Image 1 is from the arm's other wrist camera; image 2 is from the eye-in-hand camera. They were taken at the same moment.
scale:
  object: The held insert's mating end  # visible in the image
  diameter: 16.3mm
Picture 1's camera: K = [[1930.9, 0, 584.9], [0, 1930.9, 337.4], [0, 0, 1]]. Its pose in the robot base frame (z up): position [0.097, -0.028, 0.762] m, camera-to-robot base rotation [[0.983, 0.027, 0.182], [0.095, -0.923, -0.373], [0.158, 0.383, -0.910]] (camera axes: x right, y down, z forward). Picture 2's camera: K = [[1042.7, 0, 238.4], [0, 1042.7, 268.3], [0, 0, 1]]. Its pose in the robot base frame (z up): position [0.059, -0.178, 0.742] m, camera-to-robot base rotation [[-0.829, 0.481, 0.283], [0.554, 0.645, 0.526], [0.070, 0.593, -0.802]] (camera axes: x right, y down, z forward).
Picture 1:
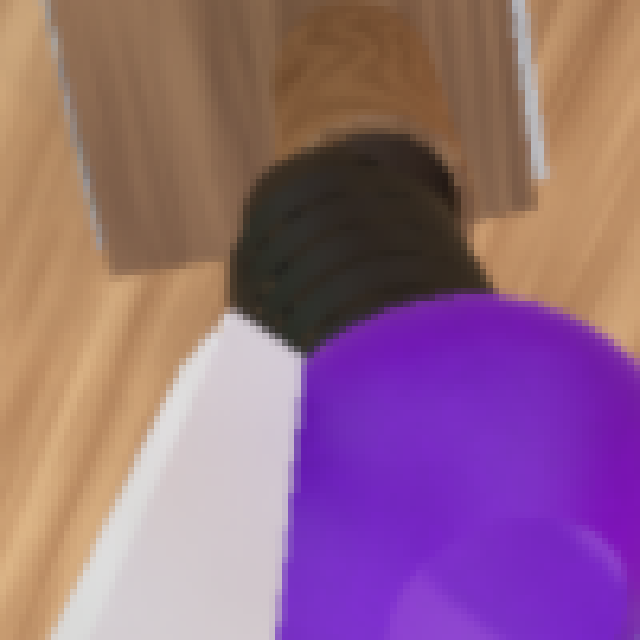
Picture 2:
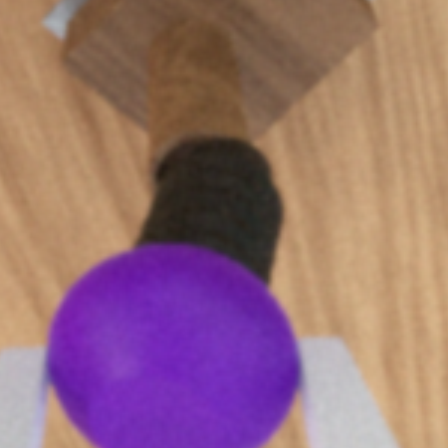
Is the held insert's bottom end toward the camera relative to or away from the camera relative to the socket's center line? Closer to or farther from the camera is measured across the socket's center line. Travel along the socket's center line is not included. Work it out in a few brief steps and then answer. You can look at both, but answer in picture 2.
Picture 2: tip at (229, 174), socket at (201, 178)
Picture 1: tip at (321, 218), socket at (378, 211)
Let g be the gap along the axis, d the offset away from picture 2's camera, and s the offset to the right in picture 2
s ≈ 5.3 mm
In picture 2 it looks -0.4 mm out along the axis: 0.52 g + 0.85 d - 0.02 s = -0.4
In picture 1 it looks -0.3 mm out along the axis: 0.33 g - 0.69 d - 0.64 s = -0.3
Solving: g = 3.8 mm, d = -2.7 mm
So: Toward

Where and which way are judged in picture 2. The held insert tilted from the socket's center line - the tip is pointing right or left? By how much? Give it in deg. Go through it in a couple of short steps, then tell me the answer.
Tip at (229, 174)
50 mm back along its center line: (176, 352)
If it were straight, that would be at (251, 355)
The difference has a component of 75.0 px left
At about 6.96 px/mm, that's 75.0 / 6.96 = 10.8 mm
Its rear end leans asin(10.8 / 50) = 12° that way, so its tip points right
So: 12 deg right

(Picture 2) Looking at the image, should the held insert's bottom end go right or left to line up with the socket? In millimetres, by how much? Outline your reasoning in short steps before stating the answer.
Tip at (229, 174), socket at (201, 178)
Gap along the axis ≈ 3.8 mm
Pushed straight in, it lands at (228, 163)
Its miss has a component of 28.5 px right
Scale that way ≈ 5.38 px/mm
Offset = 28.5 / 5.38 = 5.3 mm
So: 5.3 mm left

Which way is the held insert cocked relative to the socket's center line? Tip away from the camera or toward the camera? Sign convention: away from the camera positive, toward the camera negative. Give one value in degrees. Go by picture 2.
+1
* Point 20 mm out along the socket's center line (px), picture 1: (391, 281)
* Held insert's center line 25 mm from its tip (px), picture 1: (379, 343)
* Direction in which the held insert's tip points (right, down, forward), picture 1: [-0.32, -0.49, 0.81]
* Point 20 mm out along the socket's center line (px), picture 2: (206, 239)
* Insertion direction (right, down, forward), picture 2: [-0.07, -0.59, 0.80]
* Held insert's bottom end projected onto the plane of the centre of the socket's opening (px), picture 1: (319, 206)

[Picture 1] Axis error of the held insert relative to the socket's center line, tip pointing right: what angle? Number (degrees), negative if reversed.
-9

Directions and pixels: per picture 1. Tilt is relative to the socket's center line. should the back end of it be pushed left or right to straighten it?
left

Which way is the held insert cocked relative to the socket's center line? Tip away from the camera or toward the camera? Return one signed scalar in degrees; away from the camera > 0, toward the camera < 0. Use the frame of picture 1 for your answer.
-9

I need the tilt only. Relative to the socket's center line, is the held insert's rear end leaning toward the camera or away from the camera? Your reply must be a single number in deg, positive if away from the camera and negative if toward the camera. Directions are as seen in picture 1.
+9

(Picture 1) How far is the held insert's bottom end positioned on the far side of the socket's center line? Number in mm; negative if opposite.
-1.4

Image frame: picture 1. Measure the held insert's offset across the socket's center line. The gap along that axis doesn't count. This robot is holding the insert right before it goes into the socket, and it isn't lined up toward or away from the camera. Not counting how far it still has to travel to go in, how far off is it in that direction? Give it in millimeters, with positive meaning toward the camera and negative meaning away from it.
+1.4 mm
